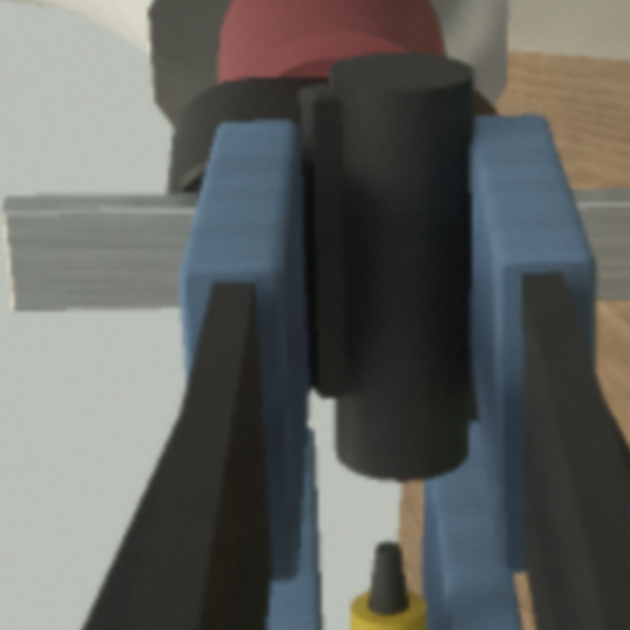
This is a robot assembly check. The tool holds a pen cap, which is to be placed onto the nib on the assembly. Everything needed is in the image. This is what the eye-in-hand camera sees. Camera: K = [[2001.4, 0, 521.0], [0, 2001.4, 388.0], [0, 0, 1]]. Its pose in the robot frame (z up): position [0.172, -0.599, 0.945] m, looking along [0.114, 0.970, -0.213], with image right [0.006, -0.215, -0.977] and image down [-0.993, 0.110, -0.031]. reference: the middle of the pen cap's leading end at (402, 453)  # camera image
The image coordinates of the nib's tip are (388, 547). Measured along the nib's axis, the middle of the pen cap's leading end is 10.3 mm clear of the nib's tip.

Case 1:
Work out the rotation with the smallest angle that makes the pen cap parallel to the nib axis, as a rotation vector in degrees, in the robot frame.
[0, 0, 1]

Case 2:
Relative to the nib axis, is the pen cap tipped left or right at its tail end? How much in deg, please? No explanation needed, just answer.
0 degrees

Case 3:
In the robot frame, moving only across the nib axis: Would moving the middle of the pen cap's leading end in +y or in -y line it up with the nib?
+y

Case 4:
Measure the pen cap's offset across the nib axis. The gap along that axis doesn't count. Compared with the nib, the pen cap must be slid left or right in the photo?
Left

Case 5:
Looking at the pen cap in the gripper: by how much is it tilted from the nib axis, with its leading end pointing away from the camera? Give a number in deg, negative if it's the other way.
1

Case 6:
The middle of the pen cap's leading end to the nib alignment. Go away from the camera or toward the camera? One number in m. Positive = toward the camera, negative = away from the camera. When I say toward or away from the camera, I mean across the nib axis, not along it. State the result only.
-0.0015

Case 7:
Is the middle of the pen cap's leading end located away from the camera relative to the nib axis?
No

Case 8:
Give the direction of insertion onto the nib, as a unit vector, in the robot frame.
[-0.87, 0.48, -0.09]

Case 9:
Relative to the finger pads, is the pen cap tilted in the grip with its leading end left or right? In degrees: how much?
Left, 2 degrees

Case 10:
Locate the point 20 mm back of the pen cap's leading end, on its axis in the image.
(402, 248)

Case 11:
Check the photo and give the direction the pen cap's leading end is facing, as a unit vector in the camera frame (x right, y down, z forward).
[-0.02, 0.91, 0.40]

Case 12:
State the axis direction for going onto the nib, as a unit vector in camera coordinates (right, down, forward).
[-0.02, 0.92, 0.38]

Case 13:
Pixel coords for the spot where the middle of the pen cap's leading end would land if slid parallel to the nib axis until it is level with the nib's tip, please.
(402, 554)
